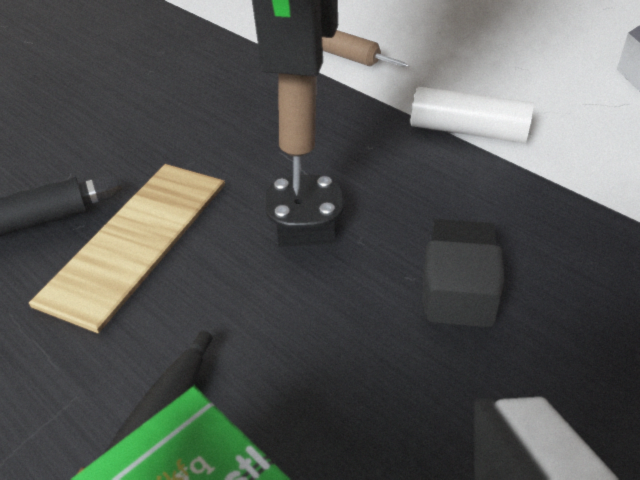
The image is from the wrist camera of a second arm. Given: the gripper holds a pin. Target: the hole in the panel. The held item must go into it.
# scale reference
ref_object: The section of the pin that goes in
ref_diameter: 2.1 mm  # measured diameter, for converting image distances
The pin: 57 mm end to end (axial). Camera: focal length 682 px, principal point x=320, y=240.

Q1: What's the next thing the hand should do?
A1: Tilt the pin's back end 3° left and 5° towards the camera, pivoting on its tip. Move the pin 2.0 mm away from the camera. Then slide it straight in.

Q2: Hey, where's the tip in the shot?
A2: x=296, y=195

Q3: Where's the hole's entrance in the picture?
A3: x=298, y=201

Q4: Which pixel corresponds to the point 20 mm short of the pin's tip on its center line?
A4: x=297, y=139

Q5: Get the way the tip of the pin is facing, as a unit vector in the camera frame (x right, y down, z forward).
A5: [-0.03, 0.78, 0.63]

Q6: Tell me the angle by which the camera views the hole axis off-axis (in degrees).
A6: 49

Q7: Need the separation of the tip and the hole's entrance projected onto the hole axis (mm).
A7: 4.3

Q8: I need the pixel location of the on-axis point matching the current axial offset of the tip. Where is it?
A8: x=297, y=191

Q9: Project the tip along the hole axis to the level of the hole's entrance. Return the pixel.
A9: x=297, y=205
